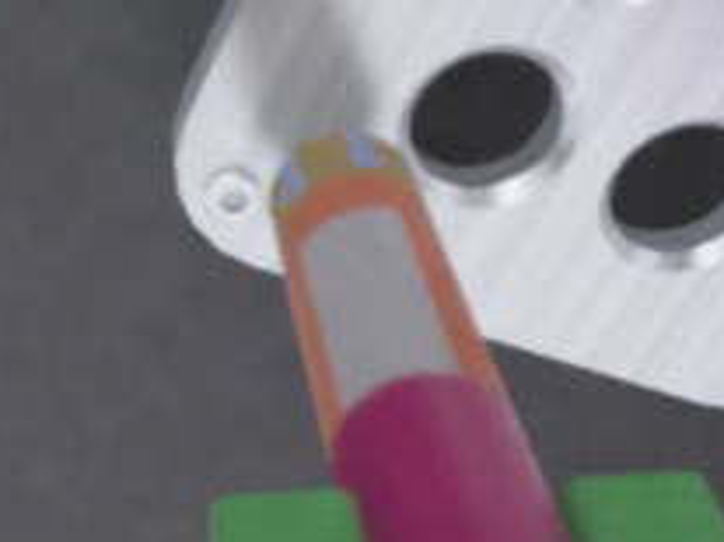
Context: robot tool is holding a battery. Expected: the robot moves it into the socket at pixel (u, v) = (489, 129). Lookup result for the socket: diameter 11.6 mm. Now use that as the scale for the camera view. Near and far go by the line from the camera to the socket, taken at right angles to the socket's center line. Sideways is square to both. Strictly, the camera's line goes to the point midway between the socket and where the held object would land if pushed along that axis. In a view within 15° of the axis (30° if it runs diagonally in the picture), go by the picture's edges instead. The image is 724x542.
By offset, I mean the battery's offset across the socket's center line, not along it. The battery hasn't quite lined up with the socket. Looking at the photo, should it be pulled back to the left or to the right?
It should be pulled back to the right.
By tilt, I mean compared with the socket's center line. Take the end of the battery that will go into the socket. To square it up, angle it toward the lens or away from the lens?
Toward the lens
